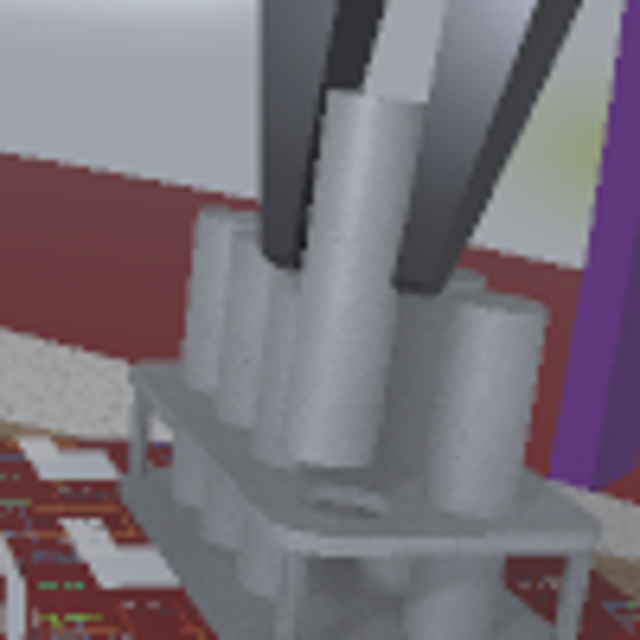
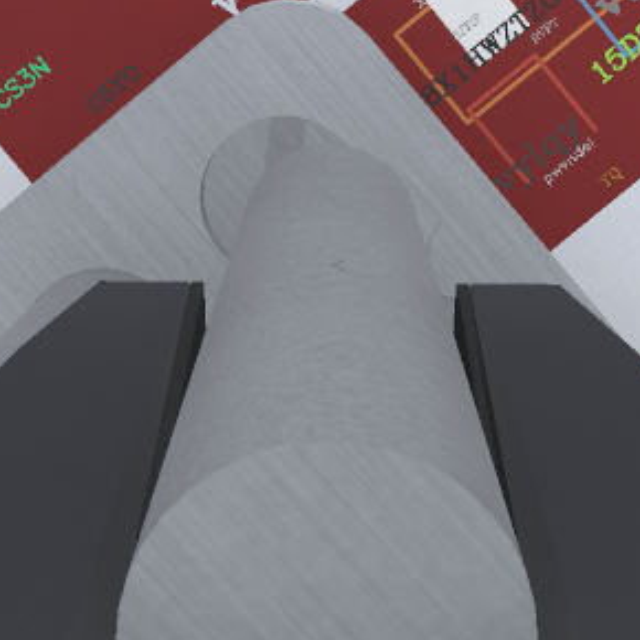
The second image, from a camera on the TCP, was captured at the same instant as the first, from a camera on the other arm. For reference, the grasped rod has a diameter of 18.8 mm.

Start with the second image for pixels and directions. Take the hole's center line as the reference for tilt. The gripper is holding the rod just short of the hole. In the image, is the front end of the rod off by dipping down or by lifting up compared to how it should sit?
up
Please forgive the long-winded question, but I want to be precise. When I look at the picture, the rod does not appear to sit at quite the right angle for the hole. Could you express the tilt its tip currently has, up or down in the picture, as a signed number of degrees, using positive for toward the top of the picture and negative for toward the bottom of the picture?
+3°
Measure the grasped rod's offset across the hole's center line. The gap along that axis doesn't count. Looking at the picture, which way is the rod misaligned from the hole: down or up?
Down
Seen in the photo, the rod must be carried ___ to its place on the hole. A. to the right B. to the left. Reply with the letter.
B
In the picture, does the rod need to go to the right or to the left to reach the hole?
It needs to go to the left.
